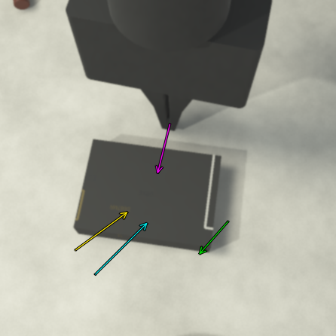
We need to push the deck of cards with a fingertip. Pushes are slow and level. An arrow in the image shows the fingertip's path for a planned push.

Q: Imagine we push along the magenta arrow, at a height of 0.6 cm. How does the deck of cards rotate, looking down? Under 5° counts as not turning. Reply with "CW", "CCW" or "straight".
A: straight

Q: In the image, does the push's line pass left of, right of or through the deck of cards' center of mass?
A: Through it

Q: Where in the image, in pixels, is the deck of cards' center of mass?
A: (149, 194)
